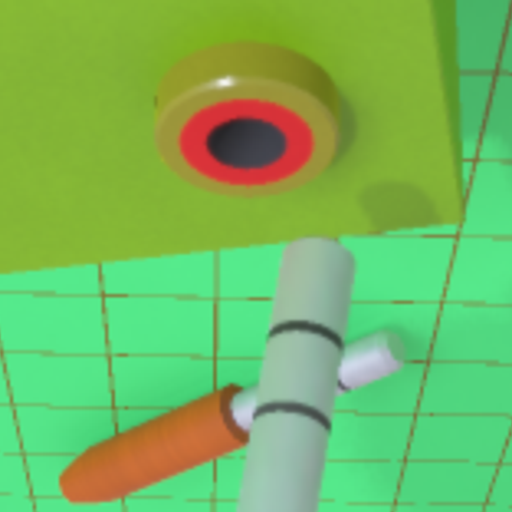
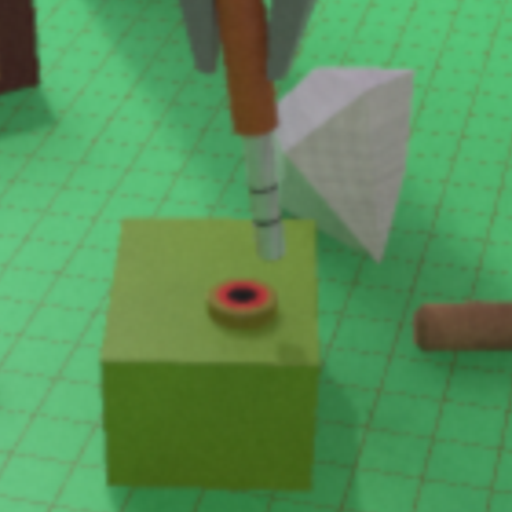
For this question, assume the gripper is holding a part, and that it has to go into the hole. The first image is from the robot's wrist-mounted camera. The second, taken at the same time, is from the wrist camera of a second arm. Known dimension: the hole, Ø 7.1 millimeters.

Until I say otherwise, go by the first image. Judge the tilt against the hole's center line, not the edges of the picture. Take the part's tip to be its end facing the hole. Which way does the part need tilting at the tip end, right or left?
Left
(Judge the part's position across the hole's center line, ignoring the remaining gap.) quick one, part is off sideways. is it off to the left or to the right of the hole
to the right
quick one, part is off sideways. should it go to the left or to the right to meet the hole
to the left
